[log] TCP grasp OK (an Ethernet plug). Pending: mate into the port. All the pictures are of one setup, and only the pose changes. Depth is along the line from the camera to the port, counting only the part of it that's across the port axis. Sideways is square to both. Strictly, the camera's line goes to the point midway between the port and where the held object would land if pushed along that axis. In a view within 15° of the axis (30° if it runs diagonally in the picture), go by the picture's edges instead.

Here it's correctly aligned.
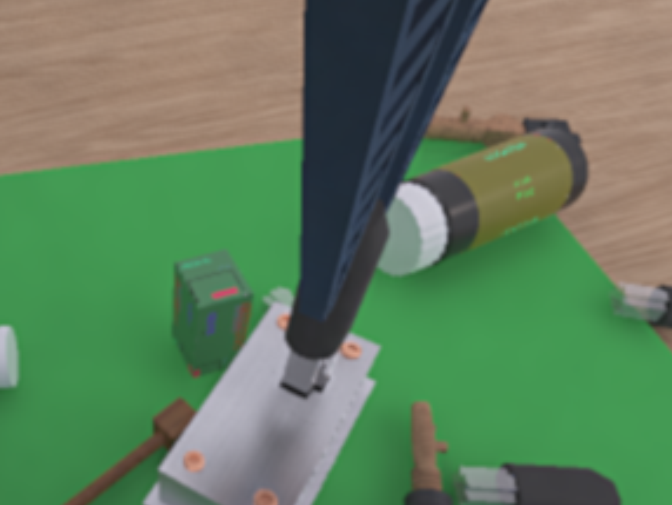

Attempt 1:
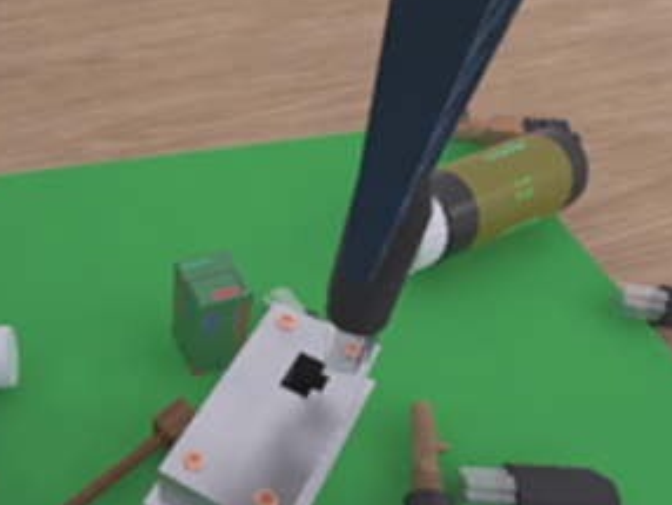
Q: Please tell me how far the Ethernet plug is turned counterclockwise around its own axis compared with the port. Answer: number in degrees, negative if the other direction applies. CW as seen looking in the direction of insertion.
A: 20
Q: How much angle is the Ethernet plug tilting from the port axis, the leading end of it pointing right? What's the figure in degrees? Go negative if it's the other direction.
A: 2
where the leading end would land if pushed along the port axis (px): (326, 386)

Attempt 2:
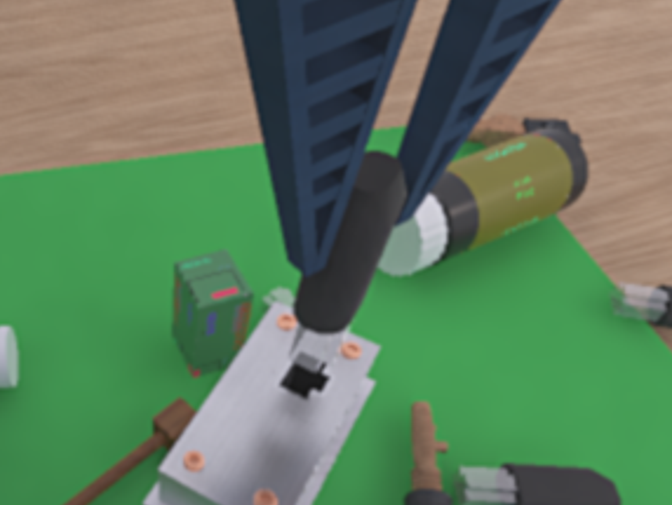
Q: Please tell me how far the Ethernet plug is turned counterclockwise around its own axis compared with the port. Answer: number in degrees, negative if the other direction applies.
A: 0
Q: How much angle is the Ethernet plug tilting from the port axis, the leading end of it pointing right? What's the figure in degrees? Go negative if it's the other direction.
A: 0
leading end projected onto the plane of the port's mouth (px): (303, 374)

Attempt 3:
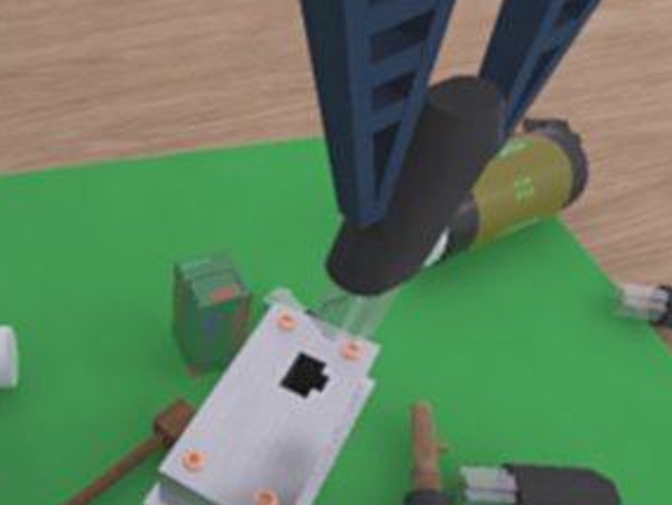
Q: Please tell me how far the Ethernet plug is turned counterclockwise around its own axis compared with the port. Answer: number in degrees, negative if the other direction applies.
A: -26
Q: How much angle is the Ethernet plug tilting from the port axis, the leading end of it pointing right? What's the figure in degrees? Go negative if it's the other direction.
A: -5
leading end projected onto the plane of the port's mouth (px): (312, 398)
